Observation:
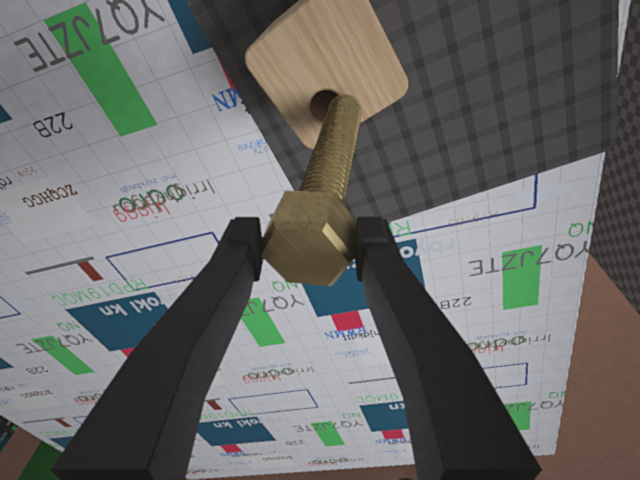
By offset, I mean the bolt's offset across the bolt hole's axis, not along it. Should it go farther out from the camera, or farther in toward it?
Farther out from the camera, 1 mm.
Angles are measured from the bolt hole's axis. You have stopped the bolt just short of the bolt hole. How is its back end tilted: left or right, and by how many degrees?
Left, 7°
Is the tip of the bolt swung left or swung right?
It's swung right.
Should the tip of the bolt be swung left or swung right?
It should be swung left.
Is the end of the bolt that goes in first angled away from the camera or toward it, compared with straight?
toward
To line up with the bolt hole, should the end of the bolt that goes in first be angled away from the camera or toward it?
away
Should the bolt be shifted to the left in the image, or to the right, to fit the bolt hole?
It should be shifted to the left.
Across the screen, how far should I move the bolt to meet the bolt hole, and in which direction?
12 mm to the left
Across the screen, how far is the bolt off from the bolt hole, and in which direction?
12 mm to the right
